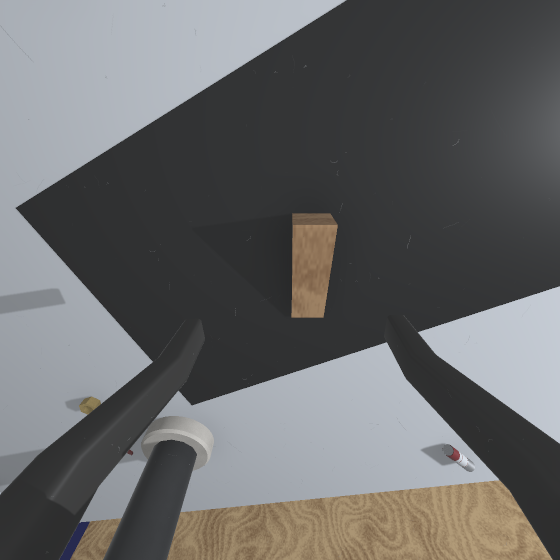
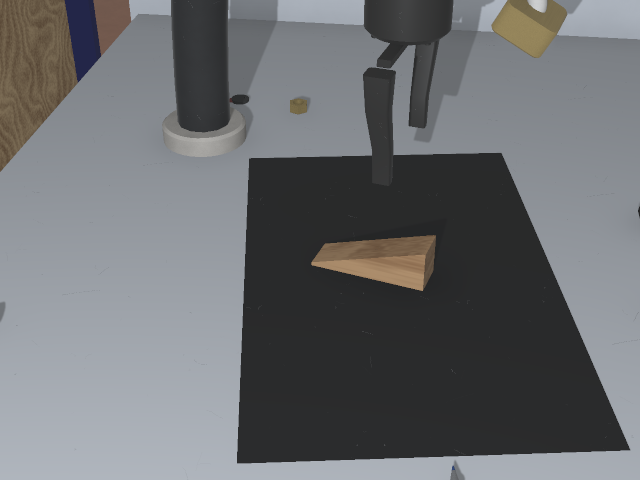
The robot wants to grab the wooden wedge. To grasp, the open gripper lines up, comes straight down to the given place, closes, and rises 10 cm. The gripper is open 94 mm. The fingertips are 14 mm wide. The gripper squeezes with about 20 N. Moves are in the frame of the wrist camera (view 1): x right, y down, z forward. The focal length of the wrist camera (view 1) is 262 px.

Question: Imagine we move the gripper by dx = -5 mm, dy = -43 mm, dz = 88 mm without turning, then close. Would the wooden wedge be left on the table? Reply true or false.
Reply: false
